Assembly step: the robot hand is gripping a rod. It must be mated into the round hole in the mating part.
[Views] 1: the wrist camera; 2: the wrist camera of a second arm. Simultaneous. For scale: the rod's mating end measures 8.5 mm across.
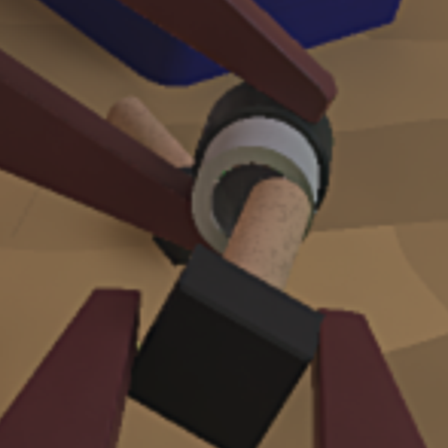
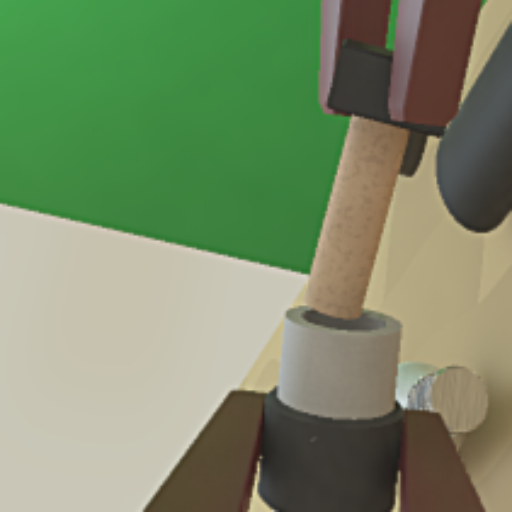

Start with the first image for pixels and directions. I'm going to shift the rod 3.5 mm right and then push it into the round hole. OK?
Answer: Not yet. That move goes the wrong way. Tilt the rod's back end 5° right and 8° to the near side, pivoting on its tip. Move the rod 3.5 mm left. Then slide it straight in.
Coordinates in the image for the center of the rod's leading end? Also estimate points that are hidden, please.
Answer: (279, 207)
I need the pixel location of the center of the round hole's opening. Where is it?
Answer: (253, 205)
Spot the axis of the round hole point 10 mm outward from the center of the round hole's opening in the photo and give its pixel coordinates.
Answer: (245, 235)
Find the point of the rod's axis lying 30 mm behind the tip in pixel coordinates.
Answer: (228, 336)
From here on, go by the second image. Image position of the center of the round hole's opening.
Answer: (343, 319)
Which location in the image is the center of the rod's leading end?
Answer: (332, 307)
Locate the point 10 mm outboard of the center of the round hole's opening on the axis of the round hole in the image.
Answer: (350, 249)
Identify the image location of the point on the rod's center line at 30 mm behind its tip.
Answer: (385, 107)
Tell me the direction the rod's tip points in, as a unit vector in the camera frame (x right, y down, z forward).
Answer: [-0.25, 0.97, 0.06]
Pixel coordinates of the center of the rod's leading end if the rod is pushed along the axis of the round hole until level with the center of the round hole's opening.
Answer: (331, 312)
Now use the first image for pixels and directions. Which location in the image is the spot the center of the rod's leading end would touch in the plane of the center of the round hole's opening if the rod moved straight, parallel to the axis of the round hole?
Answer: (279, 204)
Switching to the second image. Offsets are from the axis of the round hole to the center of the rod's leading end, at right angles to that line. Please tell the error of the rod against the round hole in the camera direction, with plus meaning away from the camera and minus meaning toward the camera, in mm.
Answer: +3.1 mm
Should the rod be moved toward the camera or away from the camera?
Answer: toward the camera
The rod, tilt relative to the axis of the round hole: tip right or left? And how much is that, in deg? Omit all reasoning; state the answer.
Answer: left, 9°
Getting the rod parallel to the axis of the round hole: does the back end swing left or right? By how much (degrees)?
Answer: left, 9°
